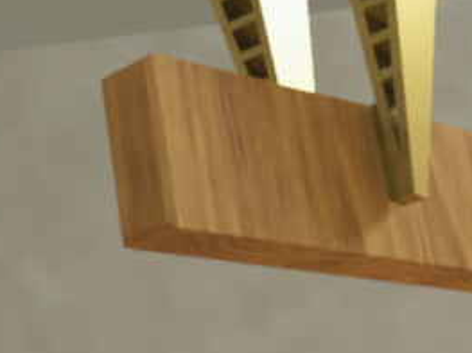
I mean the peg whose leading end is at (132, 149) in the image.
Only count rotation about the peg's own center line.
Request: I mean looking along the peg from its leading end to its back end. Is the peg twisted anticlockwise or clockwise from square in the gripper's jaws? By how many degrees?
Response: clockwise, 1°
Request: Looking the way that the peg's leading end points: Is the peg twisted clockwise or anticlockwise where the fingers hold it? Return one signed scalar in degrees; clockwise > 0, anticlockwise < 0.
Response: -1
